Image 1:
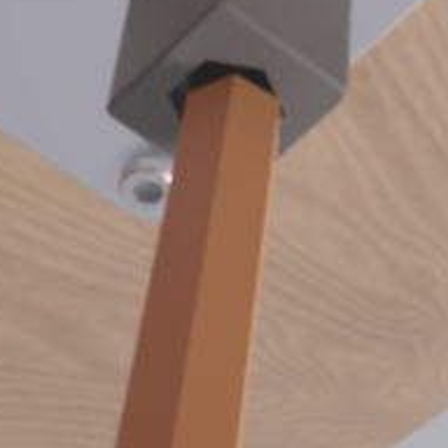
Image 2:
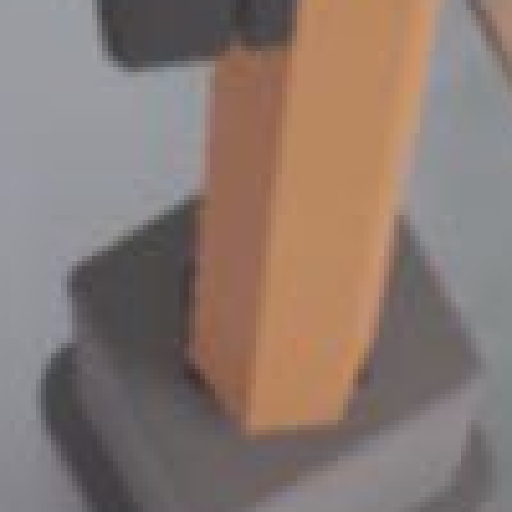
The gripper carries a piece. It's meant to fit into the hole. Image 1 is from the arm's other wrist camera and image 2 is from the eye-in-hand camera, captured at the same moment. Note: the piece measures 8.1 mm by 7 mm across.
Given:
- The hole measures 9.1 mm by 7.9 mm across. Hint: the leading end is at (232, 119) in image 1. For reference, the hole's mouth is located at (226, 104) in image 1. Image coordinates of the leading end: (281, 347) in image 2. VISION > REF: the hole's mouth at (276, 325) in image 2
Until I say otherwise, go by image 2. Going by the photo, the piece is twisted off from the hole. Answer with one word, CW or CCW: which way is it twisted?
CW
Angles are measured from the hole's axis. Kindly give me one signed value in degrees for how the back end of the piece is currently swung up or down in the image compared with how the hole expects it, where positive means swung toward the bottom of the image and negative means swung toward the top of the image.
-6.1°
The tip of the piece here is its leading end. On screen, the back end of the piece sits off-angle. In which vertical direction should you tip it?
Down
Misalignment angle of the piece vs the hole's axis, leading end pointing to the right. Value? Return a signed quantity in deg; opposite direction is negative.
-1.5
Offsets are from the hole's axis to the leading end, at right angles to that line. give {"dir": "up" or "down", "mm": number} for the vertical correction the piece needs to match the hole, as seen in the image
{"dir": "up", "mm": 1}
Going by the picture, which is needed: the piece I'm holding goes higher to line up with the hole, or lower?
higher
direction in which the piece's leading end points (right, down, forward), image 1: [0.04, -0.46, 0.89]
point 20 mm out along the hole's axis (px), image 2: (287, 203)
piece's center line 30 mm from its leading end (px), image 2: (320, 65)
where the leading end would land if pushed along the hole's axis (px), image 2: (280, 350)
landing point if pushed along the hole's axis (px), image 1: (233, 114)
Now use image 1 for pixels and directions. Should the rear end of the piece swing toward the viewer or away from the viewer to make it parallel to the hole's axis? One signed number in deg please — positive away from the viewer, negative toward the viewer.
6.1
